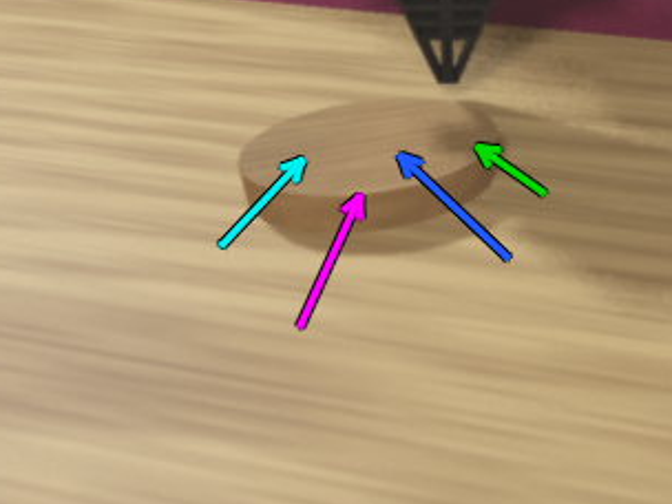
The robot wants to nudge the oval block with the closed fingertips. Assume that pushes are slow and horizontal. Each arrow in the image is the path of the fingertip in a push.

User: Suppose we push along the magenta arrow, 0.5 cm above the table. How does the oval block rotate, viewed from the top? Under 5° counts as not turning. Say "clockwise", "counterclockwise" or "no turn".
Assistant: no turn

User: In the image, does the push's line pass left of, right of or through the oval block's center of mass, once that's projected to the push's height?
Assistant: Through it

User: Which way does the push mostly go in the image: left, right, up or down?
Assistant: up

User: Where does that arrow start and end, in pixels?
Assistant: From [300, 325] to [359, 197]
